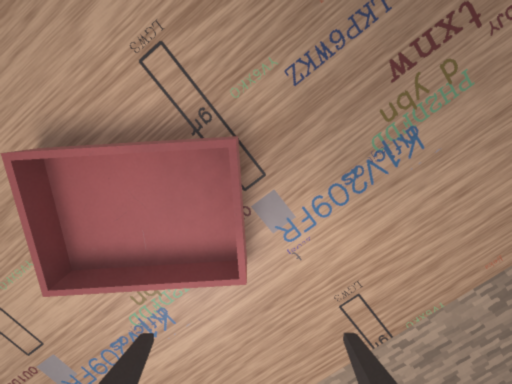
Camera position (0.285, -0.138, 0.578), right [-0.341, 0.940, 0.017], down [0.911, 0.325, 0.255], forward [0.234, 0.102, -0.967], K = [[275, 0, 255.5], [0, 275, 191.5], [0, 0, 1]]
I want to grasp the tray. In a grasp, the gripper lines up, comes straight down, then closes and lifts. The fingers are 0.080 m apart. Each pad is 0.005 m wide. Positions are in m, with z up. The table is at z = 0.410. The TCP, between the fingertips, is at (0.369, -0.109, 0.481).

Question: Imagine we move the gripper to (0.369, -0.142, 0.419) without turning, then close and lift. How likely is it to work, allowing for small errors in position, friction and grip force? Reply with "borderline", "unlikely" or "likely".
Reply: likely

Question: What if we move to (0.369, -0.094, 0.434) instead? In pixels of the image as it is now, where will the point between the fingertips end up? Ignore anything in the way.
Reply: (272, 281)
